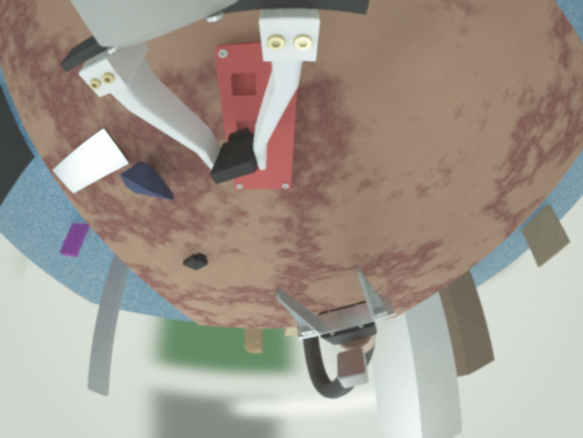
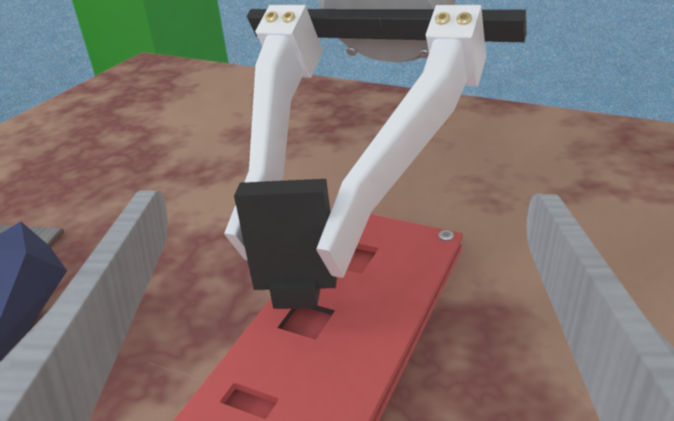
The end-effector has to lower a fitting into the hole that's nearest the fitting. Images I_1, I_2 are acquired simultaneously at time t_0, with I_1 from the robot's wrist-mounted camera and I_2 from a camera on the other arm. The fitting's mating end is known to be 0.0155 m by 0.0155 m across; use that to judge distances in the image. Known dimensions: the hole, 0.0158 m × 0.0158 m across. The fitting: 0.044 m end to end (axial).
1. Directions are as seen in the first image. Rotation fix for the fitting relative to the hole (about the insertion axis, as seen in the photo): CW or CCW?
CW
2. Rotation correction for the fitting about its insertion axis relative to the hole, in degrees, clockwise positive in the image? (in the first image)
+21
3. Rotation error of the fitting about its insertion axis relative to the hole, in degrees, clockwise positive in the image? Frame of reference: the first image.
-21
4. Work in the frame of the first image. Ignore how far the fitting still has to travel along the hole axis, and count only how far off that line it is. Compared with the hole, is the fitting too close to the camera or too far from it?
Too far
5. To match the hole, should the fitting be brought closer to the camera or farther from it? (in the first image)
Closer
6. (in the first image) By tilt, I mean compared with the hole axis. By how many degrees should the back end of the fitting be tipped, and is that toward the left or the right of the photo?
3°, toward the right.
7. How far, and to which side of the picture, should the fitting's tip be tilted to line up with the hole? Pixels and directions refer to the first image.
3° to the left
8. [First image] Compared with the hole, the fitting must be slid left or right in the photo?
Right
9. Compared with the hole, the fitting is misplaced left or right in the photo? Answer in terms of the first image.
Left
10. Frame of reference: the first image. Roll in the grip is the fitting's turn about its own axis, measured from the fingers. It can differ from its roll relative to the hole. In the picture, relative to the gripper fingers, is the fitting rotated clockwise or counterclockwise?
It's rotated counterclockwise.
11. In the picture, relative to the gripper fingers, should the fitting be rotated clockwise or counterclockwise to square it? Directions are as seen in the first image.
It should be rotated clockwise.
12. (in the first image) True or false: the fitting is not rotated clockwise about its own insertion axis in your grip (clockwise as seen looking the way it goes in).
True
